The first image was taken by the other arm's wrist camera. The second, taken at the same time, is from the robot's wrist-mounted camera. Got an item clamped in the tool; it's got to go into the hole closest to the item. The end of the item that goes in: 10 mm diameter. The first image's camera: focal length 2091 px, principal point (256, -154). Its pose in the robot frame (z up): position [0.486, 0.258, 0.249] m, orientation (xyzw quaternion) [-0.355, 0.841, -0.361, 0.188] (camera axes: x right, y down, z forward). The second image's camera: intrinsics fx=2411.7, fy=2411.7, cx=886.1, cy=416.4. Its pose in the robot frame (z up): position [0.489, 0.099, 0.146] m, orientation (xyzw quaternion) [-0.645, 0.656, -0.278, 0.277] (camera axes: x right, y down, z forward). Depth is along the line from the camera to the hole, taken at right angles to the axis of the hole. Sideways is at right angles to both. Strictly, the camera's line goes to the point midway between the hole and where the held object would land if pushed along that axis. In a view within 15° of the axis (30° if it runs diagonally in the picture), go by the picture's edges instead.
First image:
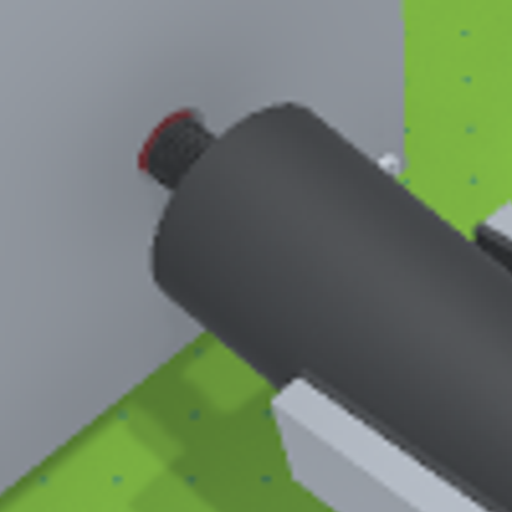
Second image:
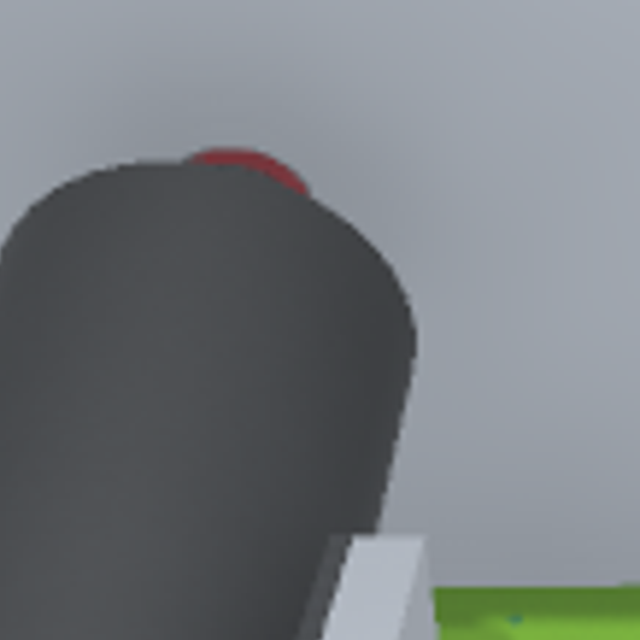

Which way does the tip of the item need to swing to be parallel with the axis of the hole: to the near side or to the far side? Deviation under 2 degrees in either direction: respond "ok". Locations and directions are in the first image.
ok

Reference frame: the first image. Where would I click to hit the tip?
(172, 146)

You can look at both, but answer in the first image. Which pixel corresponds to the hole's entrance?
(171, 146)

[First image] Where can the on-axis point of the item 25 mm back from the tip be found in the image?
(295, 249)

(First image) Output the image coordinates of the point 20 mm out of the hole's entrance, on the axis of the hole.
(269, 227)

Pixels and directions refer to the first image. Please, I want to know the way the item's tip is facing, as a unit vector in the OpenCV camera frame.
[-0.68, -0.46, 0.57]

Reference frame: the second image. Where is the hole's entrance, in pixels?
(240, 208)

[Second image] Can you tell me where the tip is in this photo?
(240, 210)

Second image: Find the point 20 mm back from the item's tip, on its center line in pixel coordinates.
(192, 379)

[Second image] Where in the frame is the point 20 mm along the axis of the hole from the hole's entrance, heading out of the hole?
(192, 378)

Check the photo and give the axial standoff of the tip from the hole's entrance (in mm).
0.2

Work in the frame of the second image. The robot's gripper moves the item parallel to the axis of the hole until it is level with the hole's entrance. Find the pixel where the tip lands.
(240, 208)

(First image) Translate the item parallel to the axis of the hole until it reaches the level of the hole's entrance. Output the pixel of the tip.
(171, 146)
